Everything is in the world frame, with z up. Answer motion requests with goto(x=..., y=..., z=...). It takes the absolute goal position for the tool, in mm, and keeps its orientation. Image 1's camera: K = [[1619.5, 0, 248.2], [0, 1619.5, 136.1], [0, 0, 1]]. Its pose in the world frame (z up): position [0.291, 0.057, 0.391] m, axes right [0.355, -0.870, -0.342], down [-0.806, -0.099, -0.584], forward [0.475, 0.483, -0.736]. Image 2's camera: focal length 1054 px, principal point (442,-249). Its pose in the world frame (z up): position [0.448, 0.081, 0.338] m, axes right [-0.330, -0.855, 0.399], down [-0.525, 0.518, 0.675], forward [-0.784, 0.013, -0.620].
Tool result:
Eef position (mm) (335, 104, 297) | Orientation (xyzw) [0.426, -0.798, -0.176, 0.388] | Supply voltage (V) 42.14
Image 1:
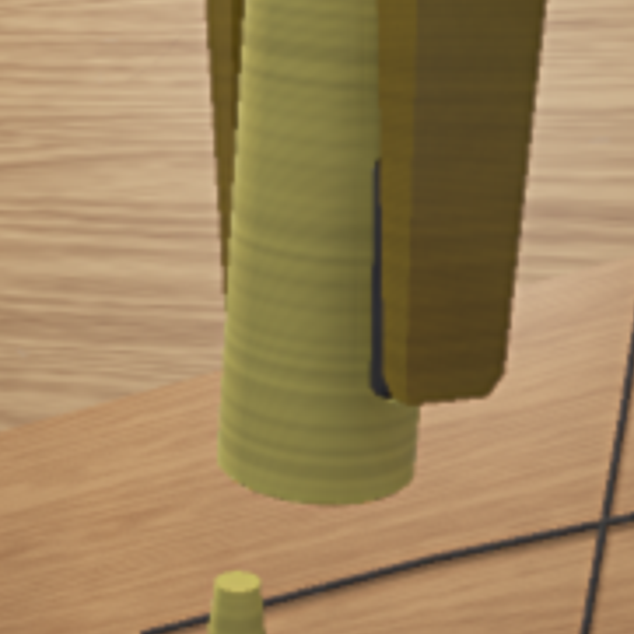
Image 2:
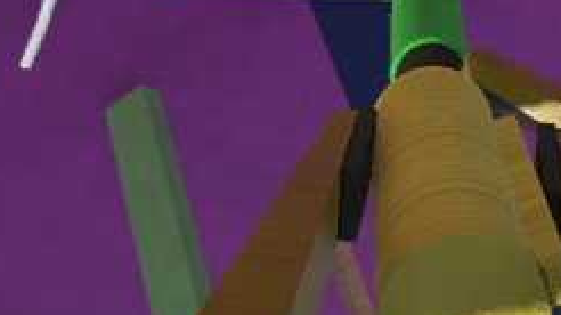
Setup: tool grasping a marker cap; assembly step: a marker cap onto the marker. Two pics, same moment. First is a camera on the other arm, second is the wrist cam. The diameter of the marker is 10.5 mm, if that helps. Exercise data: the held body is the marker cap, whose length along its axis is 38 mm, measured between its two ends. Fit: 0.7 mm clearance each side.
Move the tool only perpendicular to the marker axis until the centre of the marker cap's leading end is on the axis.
goto(x=331, y=107, z=301)

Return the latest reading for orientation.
[0.426, -0.798, -0.176, 0.388]
